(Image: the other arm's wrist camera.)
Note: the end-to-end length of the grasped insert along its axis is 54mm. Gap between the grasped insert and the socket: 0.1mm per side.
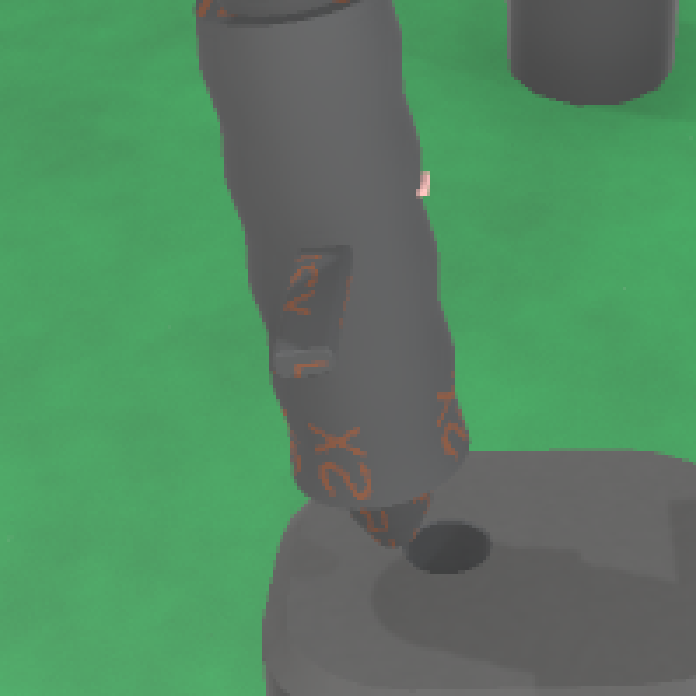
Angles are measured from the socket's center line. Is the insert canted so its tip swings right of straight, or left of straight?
Right
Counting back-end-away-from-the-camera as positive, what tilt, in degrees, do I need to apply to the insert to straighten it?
2 degrees
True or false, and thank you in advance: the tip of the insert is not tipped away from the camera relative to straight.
False
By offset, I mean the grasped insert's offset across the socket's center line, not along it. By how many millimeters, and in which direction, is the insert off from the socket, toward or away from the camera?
2.5 mm toward the camera
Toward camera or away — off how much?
2.5 mm toward the camera.
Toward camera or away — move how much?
2.5 mm away from the camera.
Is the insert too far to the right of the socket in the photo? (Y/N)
N
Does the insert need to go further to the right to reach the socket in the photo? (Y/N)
Y
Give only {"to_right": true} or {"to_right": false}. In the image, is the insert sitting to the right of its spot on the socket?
{"to_right": false}
